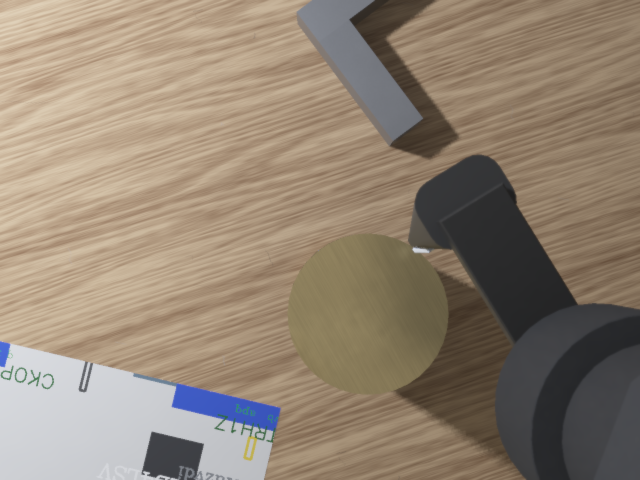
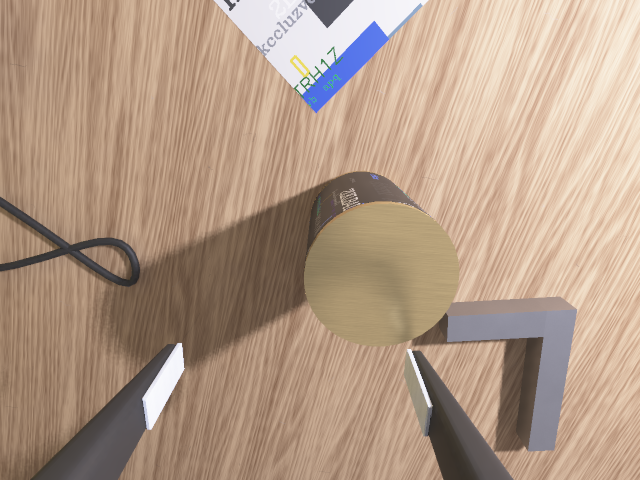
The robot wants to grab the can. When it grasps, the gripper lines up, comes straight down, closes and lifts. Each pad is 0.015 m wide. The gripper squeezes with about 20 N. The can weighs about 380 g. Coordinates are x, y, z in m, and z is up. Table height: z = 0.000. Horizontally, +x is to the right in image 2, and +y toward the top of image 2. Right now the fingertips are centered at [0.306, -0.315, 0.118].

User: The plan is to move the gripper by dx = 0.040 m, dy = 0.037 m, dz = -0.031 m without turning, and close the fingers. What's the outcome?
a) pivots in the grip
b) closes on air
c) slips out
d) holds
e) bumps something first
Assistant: d

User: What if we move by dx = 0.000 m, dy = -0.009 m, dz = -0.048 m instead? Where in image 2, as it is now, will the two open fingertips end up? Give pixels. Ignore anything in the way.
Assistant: [212, 320] and [387, 325]

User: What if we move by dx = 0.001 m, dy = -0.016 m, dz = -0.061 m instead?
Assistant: [219, 320] and [384, 325]
